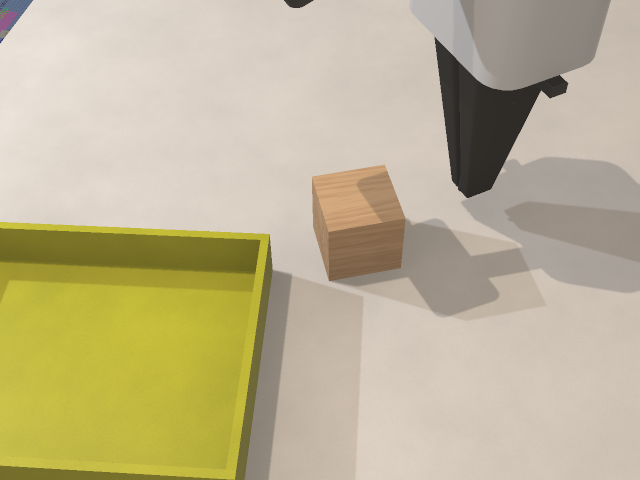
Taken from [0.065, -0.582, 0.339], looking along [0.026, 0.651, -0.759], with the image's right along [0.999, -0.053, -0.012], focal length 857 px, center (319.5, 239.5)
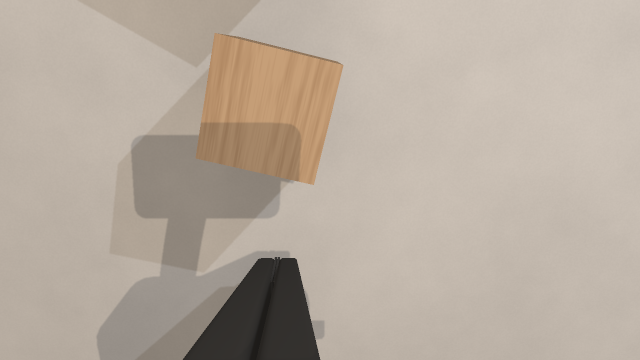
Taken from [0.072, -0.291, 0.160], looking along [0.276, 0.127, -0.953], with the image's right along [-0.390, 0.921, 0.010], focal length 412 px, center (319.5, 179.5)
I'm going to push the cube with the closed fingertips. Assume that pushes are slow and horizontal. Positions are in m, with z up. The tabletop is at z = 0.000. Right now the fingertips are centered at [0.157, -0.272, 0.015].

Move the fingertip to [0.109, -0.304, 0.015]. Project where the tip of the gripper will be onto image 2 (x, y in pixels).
[242, 134]

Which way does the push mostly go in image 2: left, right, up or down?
up

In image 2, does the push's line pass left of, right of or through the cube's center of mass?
Left of it

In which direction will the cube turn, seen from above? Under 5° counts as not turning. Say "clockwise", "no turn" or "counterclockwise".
clockwise
